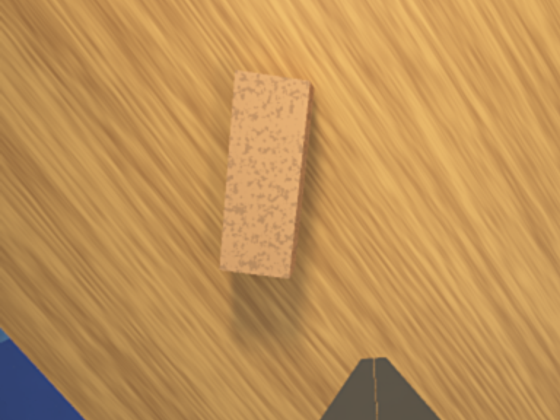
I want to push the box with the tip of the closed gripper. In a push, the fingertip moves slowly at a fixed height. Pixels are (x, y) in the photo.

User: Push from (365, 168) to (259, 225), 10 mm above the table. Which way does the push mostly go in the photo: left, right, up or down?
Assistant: left

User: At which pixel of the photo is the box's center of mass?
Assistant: (267, 178)

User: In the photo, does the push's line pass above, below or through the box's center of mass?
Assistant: Below it

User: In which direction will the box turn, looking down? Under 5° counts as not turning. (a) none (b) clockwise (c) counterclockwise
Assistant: b
